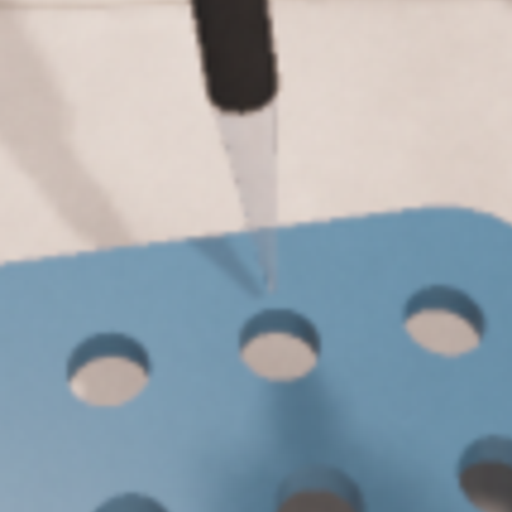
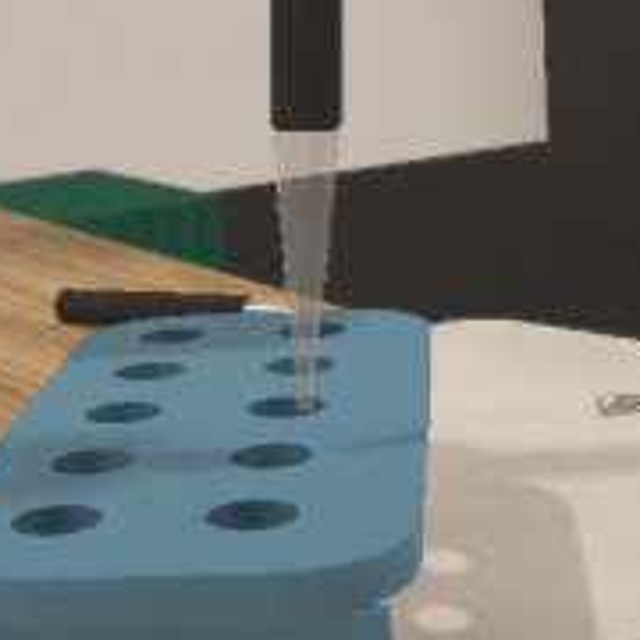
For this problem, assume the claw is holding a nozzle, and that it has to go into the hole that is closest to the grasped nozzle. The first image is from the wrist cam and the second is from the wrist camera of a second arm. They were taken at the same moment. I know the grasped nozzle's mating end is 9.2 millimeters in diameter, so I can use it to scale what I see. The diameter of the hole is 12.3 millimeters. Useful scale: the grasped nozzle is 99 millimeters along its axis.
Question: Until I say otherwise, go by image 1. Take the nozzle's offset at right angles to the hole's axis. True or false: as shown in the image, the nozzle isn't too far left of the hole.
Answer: False
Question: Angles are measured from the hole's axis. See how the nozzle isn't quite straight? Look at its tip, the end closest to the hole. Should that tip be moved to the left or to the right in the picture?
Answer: Left
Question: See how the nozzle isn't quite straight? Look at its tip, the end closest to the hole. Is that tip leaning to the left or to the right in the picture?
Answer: Right
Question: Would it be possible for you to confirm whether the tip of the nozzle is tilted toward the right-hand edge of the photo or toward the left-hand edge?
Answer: It is tilted toward the right-hand edge.
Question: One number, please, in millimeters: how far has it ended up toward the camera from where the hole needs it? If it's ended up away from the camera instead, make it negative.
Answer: -5 mm
